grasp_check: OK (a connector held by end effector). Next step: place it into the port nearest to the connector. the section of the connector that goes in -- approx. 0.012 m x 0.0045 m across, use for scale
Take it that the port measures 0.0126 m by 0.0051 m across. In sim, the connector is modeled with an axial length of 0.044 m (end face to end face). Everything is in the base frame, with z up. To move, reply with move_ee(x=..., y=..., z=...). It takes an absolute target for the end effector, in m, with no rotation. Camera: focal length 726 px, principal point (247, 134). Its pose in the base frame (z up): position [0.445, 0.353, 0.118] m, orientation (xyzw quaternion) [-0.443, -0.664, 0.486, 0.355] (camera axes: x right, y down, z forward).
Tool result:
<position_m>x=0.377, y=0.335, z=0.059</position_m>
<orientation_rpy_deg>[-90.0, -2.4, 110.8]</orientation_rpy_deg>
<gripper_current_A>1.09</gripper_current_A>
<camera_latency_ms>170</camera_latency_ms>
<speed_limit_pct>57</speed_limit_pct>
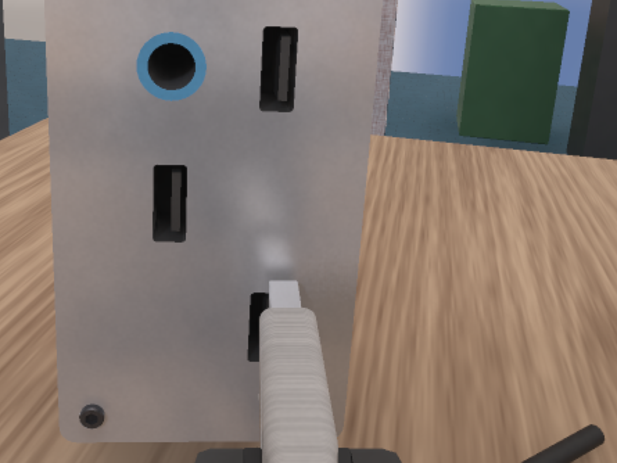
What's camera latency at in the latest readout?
170 ms
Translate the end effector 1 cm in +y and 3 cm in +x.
move_ee(x=0.407, y=0.345, z=0.059)
